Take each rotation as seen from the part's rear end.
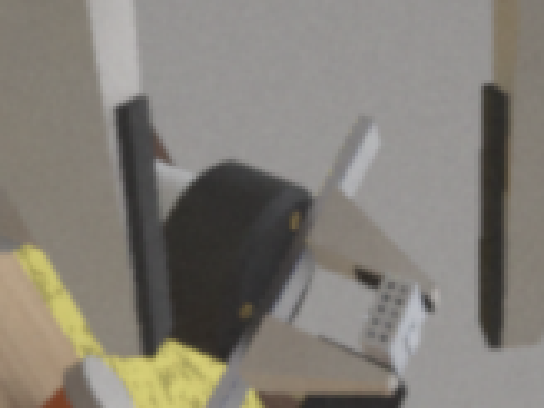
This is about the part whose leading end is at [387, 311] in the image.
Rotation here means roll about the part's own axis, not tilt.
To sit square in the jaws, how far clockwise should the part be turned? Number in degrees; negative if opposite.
-4
